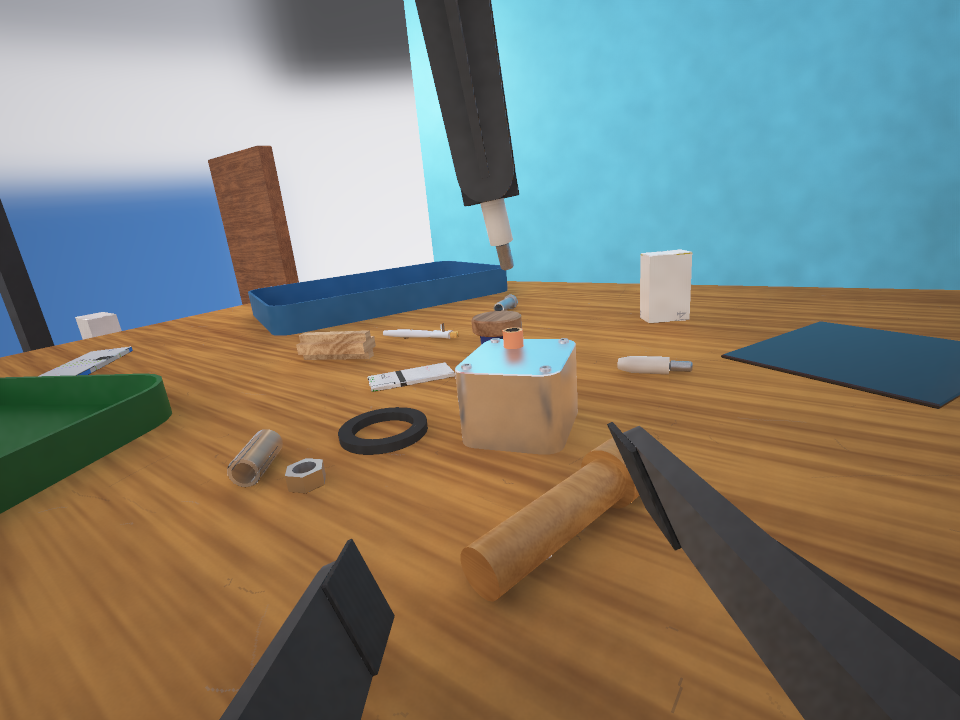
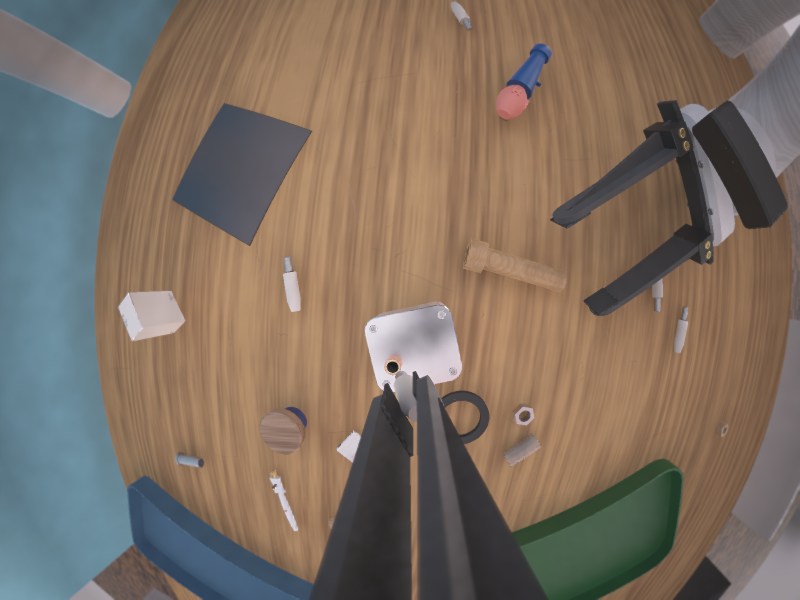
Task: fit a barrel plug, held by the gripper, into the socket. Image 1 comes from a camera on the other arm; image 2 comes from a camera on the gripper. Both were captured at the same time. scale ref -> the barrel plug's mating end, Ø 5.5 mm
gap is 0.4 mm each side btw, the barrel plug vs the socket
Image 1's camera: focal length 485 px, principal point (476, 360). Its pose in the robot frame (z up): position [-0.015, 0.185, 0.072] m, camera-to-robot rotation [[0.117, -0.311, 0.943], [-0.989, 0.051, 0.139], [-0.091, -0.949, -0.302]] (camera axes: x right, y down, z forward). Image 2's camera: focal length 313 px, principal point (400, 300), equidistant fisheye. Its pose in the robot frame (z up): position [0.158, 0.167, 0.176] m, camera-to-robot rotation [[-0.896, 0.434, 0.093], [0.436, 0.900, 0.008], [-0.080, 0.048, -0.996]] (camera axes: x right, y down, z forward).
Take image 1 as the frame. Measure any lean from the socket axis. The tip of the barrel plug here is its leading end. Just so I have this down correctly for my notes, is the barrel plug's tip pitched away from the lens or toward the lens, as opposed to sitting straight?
Away

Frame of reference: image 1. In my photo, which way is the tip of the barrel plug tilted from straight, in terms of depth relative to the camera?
Away from the camera

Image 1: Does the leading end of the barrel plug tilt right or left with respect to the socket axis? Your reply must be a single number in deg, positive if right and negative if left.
+9

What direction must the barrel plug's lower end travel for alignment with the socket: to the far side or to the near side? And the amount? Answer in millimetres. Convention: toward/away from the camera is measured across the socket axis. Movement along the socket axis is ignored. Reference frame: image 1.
7.5 mm to the far side
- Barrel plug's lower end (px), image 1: (507, 268)
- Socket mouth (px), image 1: (512, 330)
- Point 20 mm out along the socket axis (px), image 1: (509, 284)
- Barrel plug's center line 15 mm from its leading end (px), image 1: (499, 232)
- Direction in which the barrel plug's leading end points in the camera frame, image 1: [0.25, 0.86, 0.44]
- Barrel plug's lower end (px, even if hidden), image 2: (401, 376)
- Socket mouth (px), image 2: (392, 367)
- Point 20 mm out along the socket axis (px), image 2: (388, 378)
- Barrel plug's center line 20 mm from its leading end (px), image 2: (409, 394)
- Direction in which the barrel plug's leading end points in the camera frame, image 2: [-0.14, -0.10, 0.98]
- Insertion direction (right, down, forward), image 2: [0.08, -0.05, 1.00]
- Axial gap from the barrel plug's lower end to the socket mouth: 27.7 mm
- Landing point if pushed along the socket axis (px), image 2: (405, 360)
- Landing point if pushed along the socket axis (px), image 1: (512, 334)

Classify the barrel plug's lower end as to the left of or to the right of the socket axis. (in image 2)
Right

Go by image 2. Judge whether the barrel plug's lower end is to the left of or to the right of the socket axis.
Right

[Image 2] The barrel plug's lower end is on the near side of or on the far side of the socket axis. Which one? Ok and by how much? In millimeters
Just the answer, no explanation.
5.4 mm to the near side

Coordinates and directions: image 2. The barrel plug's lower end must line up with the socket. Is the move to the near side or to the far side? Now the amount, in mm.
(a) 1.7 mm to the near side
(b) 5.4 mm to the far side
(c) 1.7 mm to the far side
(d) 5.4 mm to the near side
b

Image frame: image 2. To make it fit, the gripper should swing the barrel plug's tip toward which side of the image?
Right

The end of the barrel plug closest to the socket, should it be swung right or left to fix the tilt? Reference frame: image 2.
It should be swung right.
